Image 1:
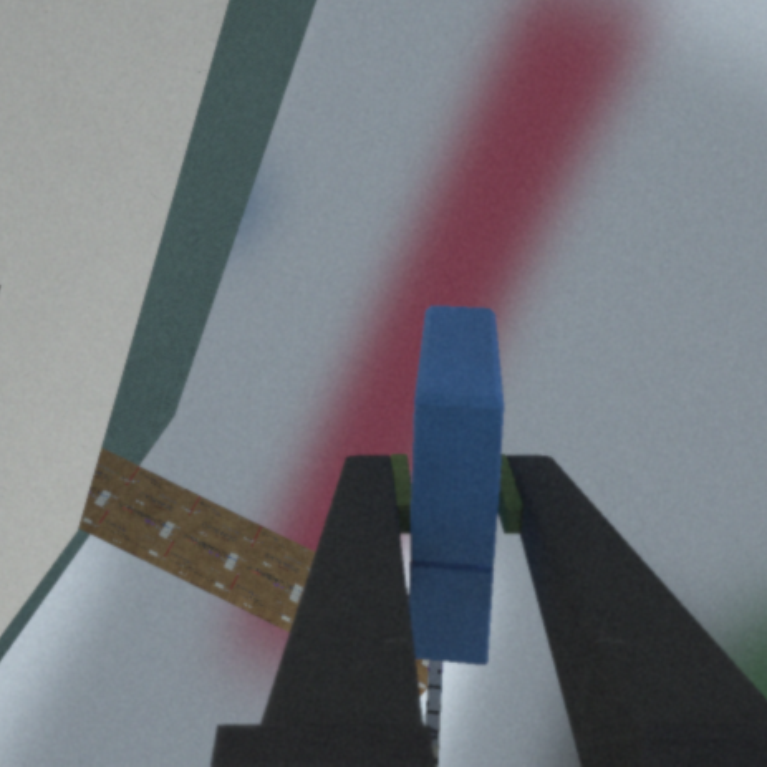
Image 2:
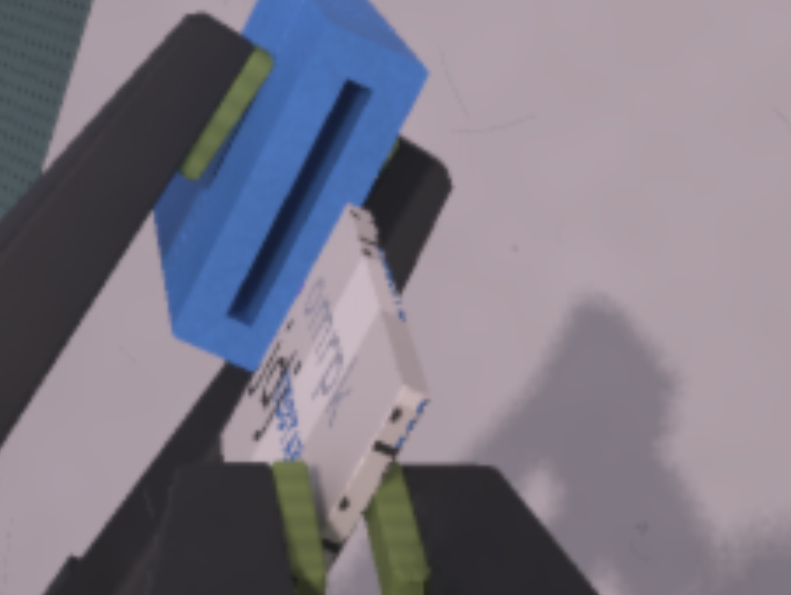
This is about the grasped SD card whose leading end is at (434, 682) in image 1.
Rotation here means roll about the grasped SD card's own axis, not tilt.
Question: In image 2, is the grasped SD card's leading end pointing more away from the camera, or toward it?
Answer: Away
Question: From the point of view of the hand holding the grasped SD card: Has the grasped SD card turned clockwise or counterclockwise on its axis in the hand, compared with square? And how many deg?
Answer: Clockwise, 25°
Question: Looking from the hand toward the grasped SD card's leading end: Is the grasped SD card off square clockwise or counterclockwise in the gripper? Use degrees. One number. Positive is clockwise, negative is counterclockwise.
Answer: 25
